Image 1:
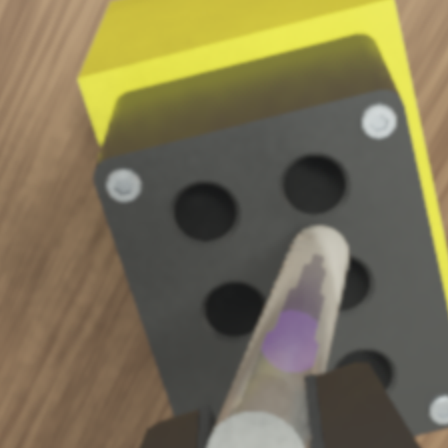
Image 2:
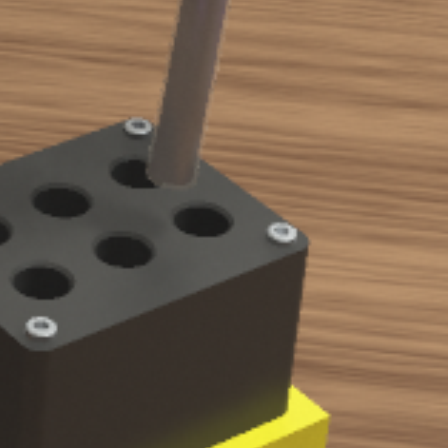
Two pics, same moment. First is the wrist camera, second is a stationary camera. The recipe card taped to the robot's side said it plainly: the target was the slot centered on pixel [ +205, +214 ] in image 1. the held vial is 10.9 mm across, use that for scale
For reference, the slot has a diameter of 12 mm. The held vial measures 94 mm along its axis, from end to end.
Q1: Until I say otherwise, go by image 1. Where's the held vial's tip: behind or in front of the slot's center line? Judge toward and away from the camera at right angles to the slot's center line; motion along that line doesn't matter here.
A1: behind
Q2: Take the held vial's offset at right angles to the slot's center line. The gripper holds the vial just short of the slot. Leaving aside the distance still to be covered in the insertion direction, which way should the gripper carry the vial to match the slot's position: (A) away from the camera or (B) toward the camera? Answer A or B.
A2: B
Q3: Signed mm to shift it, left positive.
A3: 21.0 mm
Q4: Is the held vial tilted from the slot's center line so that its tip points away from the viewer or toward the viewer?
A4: away
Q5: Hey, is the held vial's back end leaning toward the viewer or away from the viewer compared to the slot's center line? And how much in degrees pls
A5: toward, 10°
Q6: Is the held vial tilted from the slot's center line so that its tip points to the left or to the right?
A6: right
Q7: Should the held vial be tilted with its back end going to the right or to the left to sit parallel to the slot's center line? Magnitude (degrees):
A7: right, 8°
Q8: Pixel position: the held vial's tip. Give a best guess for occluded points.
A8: x=319, y=253
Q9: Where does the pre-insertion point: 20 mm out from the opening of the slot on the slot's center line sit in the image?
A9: x=203, y=256
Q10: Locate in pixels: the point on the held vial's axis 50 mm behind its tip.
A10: x=293, y=336
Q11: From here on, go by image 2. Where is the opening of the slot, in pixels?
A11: x=139, y=171
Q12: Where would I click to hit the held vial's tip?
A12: x=170, y=180
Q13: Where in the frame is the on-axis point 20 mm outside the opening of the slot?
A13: x=146, y=94
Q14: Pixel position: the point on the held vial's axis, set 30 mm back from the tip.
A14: x=195, y=48
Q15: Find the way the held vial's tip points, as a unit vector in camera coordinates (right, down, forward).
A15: [-0.15, 0.95, 0.27]
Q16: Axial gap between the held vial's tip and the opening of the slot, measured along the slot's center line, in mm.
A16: 11.7 mm
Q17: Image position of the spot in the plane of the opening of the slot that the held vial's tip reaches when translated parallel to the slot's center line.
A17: x=165, y=226
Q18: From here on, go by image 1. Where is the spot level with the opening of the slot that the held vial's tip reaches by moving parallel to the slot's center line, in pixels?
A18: x=315, y=229
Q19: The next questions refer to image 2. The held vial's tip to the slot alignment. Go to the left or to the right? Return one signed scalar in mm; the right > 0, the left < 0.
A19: -6.9
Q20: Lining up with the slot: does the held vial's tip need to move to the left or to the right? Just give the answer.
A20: left
